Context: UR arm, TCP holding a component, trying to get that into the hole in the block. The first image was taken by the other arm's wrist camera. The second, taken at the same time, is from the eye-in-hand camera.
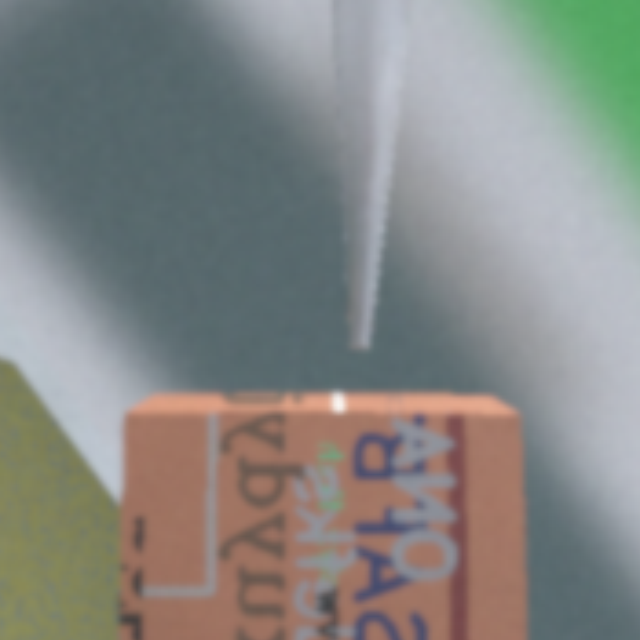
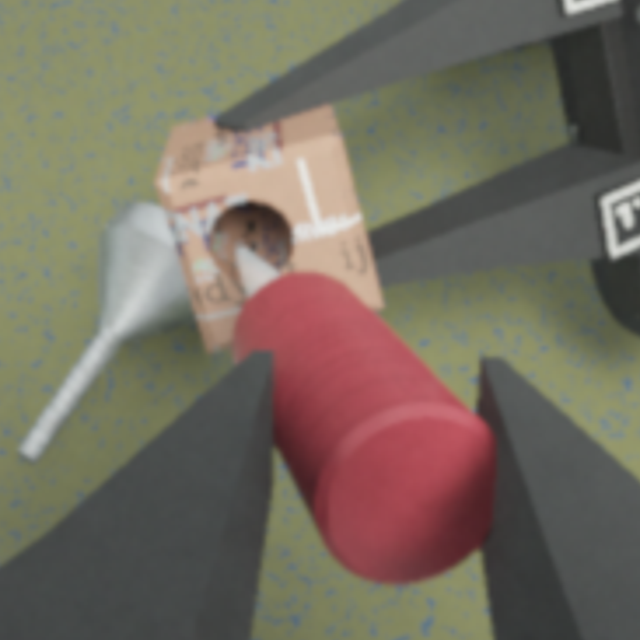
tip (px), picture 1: (358, 346)
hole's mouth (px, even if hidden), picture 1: (342, 441)
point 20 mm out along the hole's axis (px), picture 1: (340, 272)
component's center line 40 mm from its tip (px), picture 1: (371, 19)
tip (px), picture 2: (241, 253)
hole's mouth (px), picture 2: (251, 242)
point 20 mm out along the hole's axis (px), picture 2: (251, 278)
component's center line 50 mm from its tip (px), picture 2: (299, 336)
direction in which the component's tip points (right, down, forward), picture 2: [-0.24, -0.29, 0.93]
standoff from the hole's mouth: 11.5 mm
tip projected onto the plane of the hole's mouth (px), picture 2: (242, 234)
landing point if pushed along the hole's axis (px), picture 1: (360, 444)
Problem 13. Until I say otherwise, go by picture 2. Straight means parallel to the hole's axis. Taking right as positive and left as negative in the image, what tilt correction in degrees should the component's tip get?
10°
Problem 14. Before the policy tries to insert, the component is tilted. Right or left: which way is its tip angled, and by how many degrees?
Left, 10 degrees
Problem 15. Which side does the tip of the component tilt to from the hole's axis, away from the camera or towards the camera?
away
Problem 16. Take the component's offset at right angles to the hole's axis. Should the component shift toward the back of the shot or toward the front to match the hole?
Toward the back
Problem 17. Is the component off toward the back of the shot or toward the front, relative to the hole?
Toward the front
